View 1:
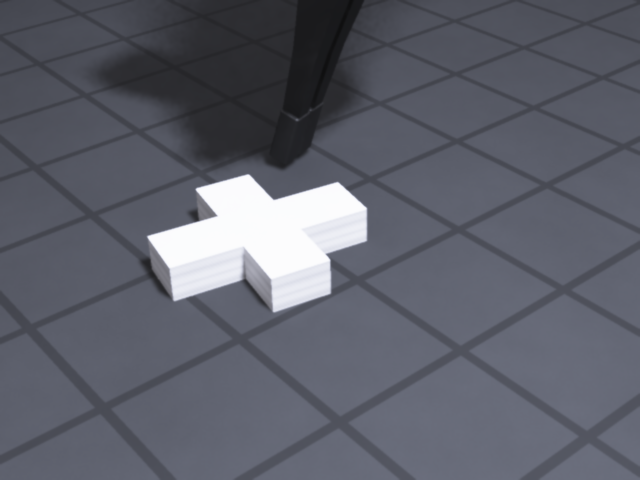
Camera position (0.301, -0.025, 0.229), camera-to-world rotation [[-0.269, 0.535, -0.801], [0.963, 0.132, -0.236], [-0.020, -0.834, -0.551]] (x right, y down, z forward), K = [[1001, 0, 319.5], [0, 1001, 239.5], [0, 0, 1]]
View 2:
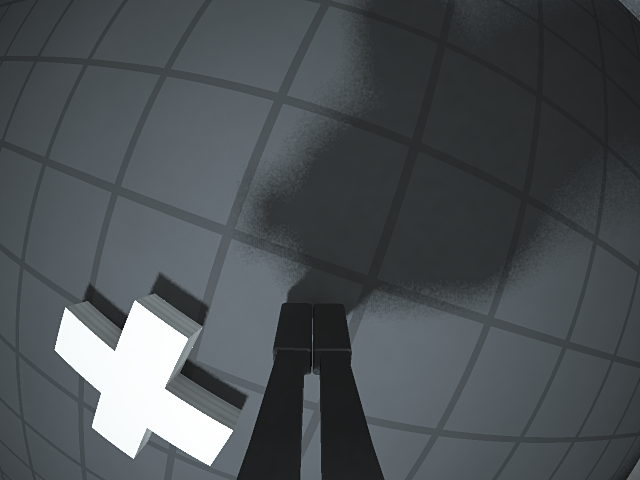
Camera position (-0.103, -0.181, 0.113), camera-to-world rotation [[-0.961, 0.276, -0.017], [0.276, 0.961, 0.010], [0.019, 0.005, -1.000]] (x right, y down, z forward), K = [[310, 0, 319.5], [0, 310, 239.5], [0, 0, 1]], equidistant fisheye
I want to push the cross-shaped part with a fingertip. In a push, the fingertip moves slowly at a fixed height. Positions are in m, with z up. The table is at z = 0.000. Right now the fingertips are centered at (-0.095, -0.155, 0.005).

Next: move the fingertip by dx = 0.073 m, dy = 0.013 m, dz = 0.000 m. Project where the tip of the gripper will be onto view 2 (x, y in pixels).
(154, 381)

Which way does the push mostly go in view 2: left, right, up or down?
left

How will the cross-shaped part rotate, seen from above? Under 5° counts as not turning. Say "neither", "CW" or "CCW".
neither
